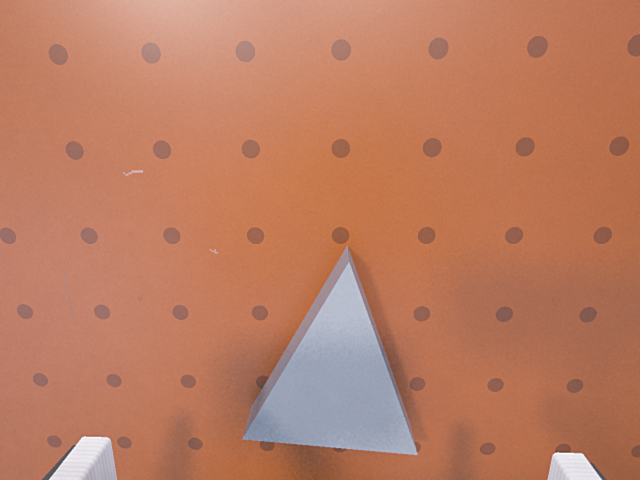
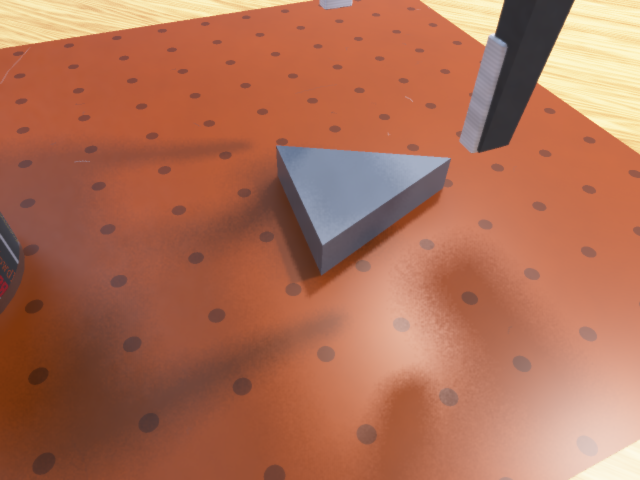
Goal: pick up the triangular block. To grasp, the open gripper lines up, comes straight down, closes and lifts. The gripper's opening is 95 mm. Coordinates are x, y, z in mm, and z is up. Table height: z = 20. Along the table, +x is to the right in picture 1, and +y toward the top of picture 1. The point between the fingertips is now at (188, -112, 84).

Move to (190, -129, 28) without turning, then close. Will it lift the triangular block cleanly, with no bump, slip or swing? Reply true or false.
true

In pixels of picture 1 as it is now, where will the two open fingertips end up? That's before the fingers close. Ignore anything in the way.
(202, 376) and (468, 383)
